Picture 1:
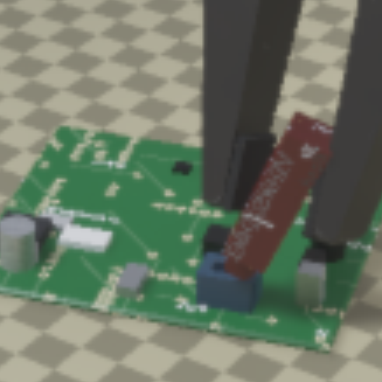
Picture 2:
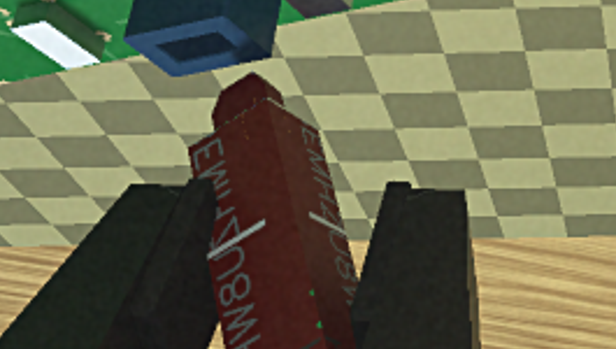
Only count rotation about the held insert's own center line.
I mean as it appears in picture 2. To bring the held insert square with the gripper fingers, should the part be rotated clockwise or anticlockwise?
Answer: clockwise

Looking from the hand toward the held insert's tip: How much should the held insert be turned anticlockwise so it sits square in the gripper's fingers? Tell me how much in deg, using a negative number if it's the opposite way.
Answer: -22

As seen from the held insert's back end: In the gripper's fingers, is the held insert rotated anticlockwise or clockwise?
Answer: anticlockwise

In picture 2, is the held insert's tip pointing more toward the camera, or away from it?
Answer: away

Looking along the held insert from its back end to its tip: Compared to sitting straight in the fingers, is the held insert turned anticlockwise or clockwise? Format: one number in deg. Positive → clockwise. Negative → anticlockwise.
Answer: -22
